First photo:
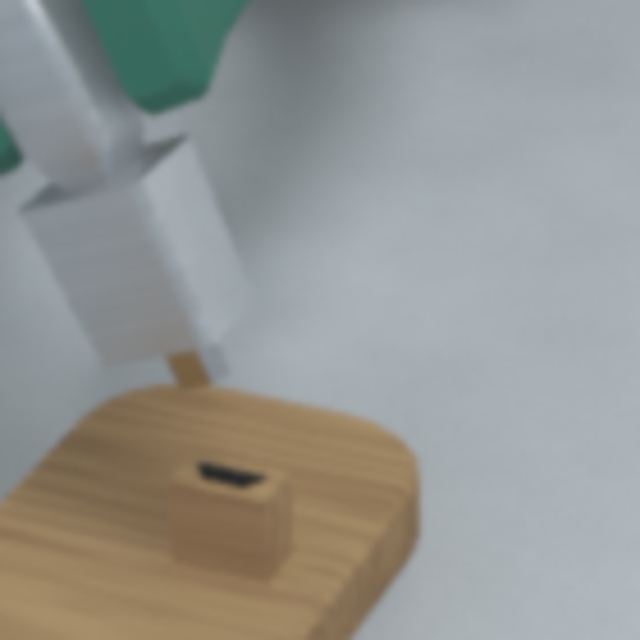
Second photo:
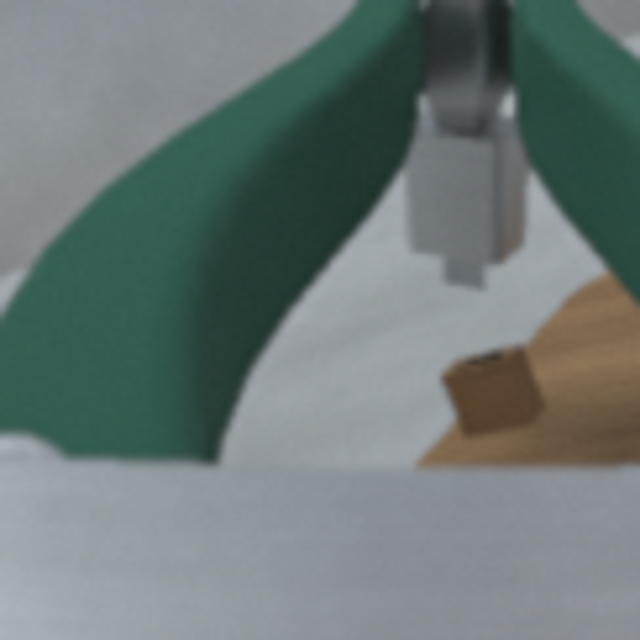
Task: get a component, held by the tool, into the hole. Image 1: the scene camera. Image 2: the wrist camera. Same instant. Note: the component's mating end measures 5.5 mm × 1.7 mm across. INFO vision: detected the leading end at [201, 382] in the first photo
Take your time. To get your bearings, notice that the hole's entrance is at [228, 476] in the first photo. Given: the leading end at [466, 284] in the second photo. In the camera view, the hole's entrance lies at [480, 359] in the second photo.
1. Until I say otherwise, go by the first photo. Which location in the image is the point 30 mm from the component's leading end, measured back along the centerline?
[52, 62]

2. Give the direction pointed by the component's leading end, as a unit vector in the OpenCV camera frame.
[0.38, 0.84, 0.38]

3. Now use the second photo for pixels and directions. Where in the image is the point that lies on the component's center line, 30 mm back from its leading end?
[466, 38]

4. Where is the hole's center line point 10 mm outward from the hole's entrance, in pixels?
[450, 284]

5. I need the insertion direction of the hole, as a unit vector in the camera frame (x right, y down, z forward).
[0.36, 0.93, 0.08]

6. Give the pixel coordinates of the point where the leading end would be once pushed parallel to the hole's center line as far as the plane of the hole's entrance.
[495, 354]

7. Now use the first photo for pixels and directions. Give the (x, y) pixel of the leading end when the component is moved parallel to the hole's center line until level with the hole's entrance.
[207, 475]

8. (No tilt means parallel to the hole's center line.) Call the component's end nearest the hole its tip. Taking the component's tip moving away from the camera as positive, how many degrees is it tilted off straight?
-12°

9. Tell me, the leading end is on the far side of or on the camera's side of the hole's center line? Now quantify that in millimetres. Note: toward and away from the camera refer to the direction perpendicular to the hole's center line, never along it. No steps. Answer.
Far side, 0.4 mm

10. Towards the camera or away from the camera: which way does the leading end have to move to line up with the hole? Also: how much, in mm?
Towards, 0.4 mm

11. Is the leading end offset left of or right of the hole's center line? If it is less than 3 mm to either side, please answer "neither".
neither

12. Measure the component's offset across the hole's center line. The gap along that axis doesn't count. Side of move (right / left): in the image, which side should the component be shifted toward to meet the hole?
Right

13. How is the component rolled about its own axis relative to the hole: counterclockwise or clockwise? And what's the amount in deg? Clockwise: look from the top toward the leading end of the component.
Can't tell exactly from this view: somewhere between 18 degrees clockwise and 13 degrees counterclockwise. A closer look or another angle would help.

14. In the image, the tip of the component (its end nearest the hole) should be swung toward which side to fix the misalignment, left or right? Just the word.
left

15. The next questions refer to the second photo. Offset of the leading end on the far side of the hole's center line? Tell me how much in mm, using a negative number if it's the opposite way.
-0.4
